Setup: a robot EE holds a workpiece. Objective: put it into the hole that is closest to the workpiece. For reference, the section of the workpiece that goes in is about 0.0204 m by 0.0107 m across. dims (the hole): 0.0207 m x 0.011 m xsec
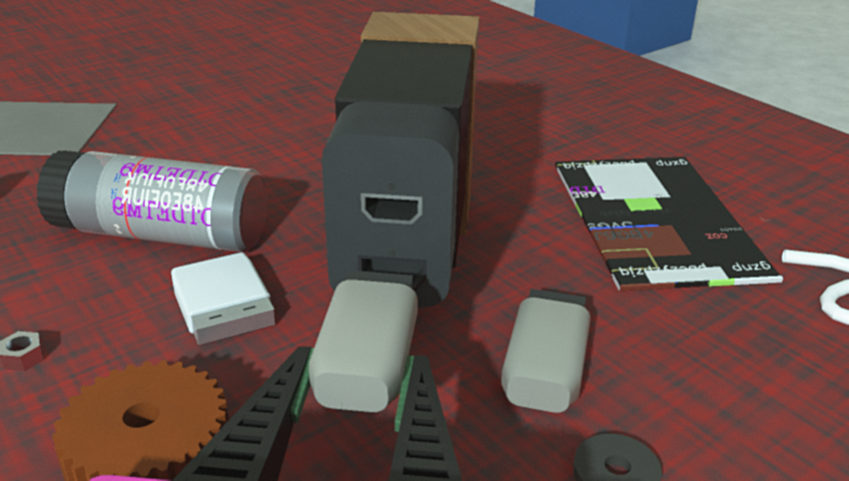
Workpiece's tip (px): (381, 286)
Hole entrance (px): (392, 273)
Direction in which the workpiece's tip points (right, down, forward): [0.12, -0.52, 0.85]
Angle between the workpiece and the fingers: 1 degree
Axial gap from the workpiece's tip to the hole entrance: 12.1 mm
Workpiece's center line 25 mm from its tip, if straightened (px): (368, 335)
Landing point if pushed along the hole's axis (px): (386, 265)
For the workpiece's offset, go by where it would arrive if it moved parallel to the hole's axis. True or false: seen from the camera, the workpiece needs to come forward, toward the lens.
False
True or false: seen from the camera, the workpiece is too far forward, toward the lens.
True
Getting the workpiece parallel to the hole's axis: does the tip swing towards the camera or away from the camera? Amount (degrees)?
1 degree towards
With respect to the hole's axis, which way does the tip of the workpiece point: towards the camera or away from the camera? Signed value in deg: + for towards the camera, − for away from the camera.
-1
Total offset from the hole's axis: 3.9 mm
